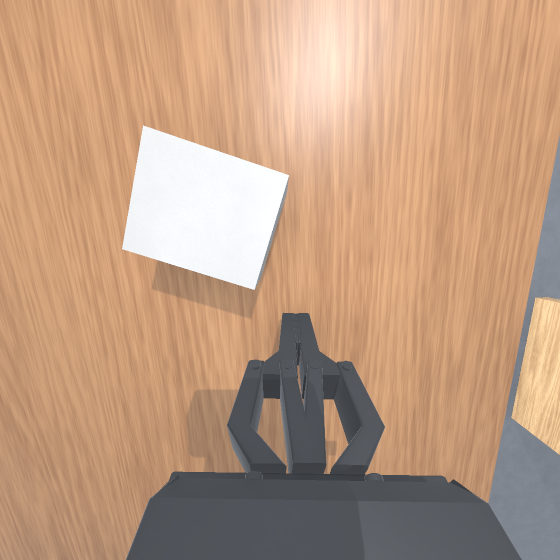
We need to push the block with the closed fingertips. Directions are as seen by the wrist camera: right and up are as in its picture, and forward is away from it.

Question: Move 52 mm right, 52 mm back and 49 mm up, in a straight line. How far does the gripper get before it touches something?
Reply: All the way

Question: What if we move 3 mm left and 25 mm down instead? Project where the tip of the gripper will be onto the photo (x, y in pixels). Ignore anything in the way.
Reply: [290, 362]
